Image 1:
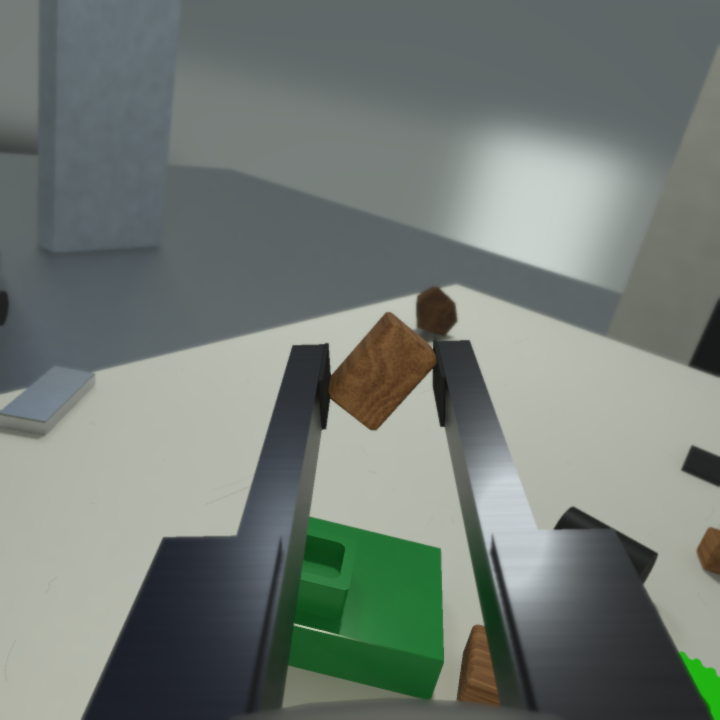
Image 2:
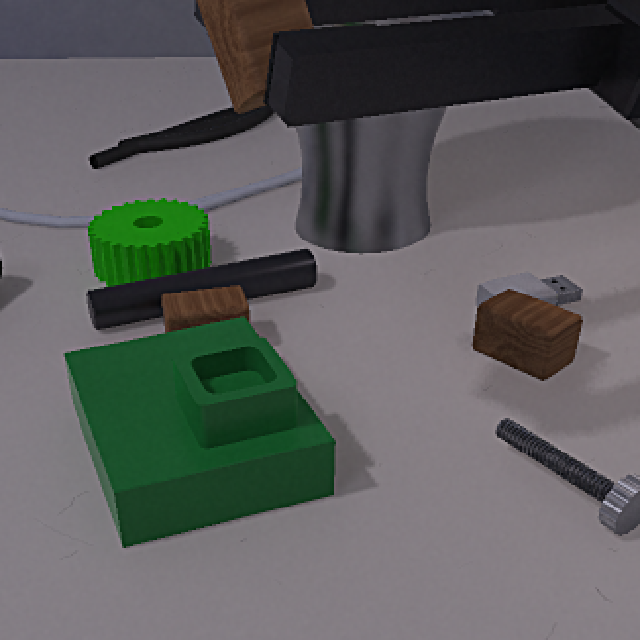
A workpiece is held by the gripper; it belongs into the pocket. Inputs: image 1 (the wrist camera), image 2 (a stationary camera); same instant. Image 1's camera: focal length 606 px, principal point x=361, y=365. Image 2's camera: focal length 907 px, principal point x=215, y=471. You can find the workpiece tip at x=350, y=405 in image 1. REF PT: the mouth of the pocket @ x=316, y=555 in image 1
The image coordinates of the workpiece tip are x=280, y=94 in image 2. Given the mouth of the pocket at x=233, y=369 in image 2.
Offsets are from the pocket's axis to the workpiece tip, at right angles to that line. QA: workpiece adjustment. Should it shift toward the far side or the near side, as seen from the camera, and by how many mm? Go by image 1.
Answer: Far side, 13.9 mm
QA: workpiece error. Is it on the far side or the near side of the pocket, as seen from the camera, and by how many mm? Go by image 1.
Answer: Near side, 13.9 mm
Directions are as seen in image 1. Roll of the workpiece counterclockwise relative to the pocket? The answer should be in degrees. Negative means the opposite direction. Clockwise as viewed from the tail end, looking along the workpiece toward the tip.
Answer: 5
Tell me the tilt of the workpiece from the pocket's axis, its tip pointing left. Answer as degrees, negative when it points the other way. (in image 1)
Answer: 28
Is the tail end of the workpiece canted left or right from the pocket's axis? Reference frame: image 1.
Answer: right
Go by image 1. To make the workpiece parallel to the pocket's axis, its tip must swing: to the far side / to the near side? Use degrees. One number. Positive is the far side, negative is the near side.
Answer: 10
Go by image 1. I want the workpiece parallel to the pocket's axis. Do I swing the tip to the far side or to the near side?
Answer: far side
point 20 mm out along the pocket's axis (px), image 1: x=327, y=507
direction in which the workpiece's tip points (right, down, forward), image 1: [-0.65, 0.74, 0.19]
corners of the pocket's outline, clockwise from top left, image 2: x=187, y=359, x=255, y=344, x=280, y=380, x=208, y=395
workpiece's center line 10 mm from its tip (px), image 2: x=265, y=47
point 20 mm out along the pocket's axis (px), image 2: x=229, y=298
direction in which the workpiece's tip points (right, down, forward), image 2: [0.34, 0.91, 0.22]
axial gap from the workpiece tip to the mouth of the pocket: 65.2 mm
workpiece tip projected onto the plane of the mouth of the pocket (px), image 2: x=283, y=357
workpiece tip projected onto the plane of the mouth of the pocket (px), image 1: x=309, y=583
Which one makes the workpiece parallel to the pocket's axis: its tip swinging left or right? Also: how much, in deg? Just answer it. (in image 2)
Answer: 18° left
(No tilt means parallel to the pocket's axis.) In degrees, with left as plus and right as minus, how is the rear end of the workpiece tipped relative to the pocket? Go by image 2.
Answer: +18°
